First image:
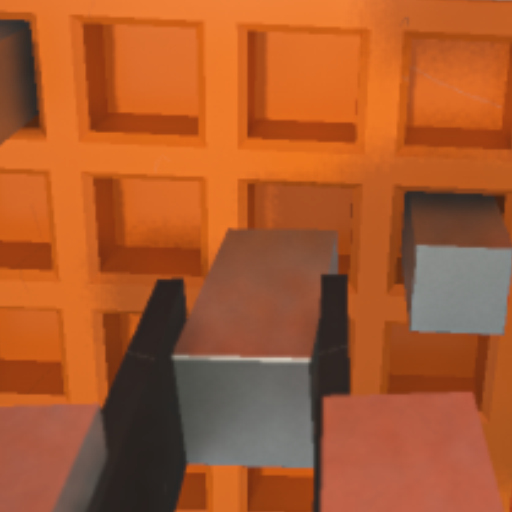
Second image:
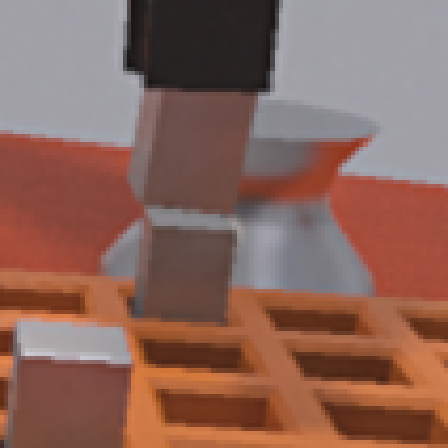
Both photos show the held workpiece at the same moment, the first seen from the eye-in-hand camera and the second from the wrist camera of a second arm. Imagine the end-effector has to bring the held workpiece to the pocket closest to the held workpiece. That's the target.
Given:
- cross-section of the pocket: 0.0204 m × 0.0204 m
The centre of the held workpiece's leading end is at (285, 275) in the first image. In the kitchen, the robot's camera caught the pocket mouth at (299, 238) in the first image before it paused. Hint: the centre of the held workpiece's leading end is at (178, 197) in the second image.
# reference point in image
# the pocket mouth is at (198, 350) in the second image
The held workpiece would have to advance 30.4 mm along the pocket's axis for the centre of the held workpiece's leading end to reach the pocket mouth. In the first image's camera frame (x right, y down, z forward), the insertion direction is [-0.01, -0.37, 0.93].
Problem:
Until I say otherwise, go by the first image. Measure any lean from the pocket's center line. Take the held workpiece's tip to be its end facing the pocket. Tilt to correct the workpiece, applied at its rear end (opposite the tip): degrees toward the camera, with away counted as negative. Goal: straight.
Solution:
4°
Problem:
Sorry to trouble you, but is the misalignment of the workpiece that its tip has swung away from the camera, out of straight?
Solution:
No
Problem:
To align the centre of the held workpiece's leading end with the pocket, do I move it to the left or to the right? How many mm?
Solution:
right, 1.3 mm
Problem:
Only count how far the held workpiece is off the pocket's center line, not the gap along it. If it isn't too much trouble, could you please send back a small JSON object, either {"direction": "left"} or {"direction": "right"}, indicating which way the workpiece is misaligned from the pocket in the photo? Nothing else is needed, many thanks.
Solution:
{"direction": "left"}
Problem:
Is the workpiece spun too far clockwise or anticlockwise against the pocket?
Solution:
anticlockwise
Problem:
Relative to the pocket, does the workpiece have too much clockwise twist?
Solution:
No.
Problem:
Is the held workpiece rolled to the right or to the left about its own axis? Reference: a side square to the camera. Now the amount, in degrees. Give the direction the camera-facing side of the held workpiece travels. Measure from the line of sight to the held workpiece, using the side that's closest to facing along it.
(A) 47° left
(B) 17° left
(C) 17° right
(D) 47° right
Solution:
B
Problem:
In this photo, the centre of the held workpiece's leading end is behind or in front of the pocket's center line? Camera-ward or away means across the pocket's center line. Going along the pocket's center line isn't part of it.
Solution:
in front
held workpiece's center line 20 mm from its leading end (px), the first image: (264, 348)
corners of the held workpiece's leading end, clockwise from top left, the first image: (228, 227), (336, 229), (339, 321), (236, 319)
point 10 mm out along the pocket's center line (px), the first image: (295, 260)
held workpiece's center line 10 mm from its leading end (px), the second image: (188, 147)
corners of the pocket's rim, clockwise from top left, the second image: (139, 330), (242, 338), (260, 372), (150, 364)
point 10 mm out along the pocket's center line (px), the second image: (204, 302)
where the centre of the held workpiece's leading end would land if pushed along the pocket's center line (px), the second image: (160, 348)
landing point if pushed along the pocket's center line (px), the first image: (297, 203)
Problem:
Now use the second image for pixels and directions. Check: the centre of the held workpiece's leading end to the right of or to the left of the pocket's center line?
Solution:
left
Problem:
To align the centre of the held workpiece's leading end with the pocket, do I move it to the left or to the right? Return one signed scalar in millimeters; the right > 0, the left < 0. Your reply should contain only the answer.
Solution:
7.1
